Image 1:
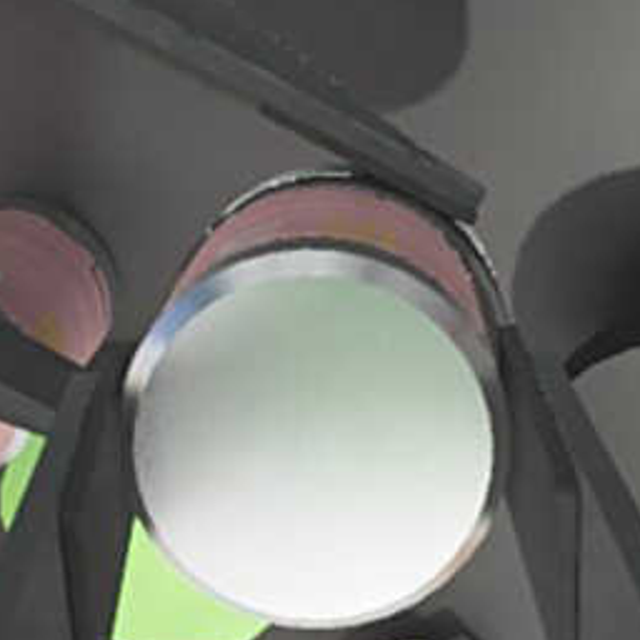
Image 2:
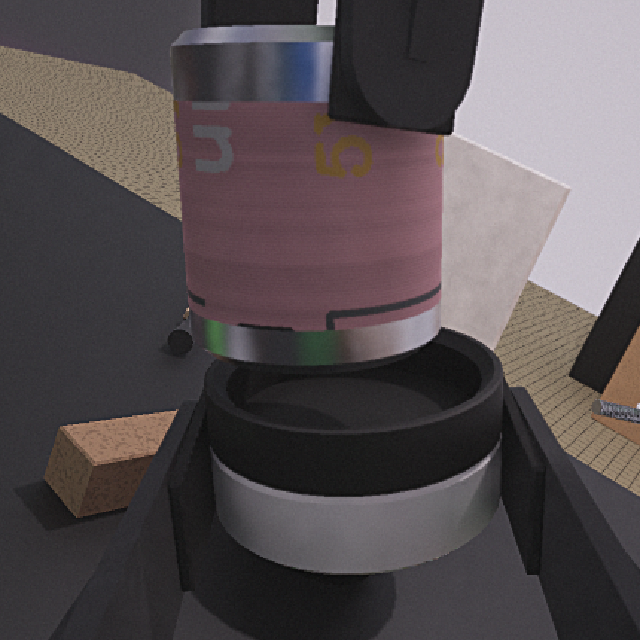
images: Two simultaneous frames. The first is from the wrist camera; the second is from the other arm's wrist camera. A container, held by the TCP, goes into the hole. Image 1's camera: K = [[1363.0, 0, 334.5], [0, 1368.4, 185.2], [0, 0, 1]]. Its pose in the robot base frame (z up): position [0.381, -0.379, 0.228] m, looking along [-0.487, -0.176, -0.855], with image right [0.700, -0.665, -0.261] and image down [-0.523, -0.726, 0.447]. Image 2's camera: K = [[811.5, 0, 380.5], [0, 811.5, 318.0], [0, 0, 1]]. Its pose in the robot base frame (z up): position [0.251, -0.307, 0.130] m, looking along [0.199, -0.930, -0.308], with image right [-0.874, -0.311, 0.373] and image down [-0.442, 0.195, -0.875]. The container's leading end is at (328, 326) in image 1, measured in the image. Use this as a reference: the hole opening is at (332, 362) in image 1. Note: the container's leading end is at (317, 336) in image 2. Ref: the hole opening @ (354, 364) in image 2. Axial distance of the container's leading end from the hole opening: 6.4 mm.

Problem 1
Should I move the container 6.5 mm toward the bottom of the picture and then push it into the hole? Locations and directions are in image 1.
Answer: Not yet. Tilt the container's back end 2 degrees toward the top of the picture, pivoting on its leading end. Then make that move, and push it straight in.
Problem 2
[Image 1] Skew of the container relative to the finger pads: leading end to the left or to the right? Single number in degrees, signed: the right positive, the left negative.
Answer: +4
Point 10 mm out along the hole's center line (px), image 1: (328, 382)
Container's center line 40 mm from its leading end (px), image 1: (314, 431)
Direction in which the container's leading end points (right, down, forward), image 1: [0.03, -0.16, 0.99]
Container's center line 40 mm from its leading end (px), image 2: (309, 72)
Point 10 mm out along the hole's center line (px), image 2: (351, 307)
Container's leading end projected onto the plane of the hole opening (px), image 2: (319, 373)
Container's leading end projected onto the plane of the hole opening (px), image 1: (331, 315)
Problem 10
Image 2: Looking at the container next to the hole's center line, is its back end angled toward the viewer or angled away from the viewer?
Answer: Away
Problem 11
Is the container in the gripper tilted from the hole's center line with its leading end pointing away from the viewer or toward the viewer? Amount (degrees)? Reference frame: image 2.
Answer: Toward, 2 degrees
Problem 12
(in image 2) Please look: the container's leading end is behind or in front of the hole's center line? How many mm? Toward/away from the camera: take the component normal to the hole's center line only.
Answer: In front, 3.0 mm
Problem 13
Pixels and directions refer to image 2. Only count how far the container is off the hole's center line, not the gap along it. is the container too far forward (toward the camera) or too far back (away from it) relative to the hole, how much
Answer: too far forward, 3.0 mm
